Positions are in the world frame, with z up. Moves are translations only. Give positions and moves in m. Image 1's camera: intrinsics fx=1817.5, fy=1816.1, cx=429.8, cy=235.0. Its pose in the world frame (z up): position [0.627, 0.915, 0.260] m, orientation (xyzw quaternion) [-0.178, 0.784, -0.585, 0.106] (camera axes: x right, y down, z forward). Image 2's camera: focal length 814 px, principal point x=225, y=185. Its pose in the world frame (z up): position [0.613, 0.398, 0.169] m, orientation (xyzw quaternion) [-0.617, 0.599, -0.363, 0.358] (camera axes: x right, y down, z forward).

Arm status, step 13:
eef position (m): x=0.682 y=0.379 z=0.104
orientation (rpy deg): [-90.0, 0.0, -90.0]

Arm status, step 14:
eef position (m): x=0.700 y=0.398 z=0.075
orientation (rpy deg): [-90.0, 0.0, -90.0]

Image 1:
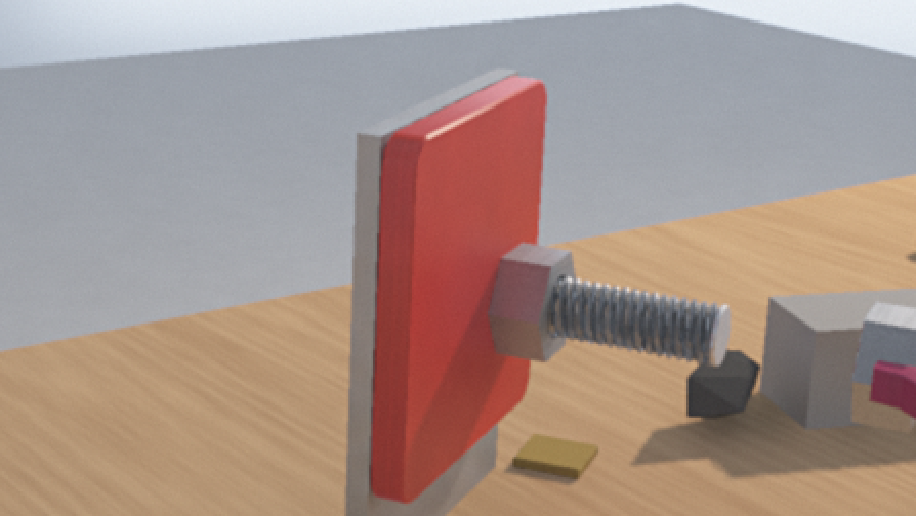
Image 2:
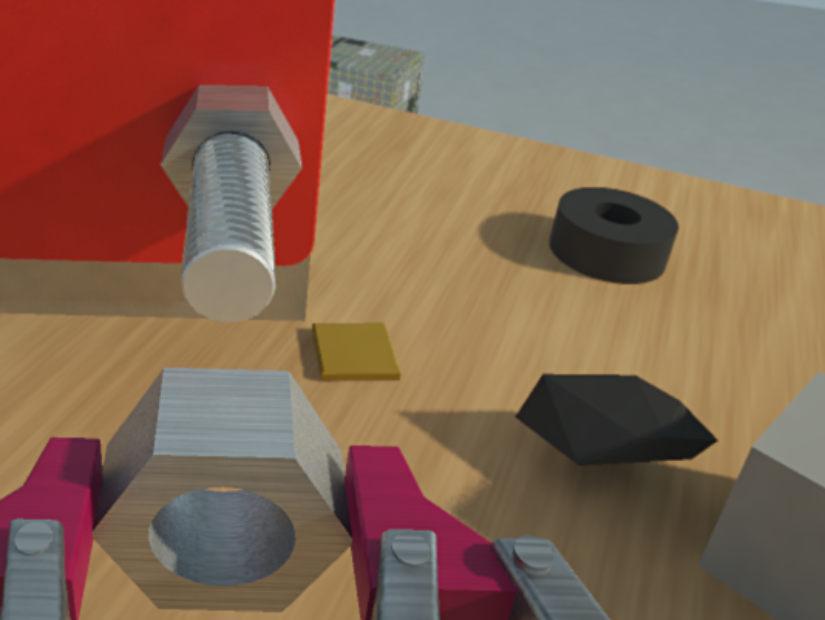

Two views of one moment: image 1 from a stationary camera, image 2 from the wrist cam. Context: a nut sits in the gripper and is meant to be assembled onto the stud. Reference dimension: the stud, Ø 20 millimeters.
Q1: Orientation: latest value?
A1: [-90.0, 0.0, -90.0]
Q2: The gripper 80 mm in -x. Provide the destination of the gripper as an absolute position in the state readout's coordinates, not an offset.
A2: x=0.620 y=0.398 z=0.075
